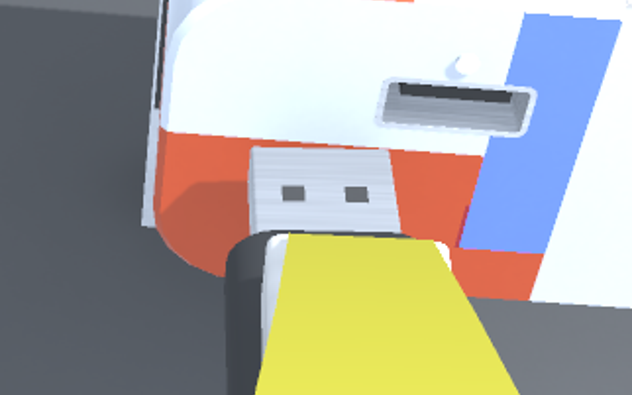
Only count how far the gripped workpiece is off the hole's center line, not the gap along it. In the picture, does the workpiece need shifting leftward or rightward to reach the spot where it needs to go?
It needs shifting rightward.
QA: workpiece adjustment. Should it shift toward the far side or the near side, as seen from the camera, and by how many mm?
Near side, 3.4 mm
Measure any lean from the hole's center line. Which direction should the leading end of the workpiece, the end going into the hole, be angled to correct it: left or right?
right
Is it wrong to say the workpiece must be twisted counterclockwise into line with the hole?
Yes
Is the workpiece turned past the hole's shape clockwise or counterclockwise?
counterclockwise
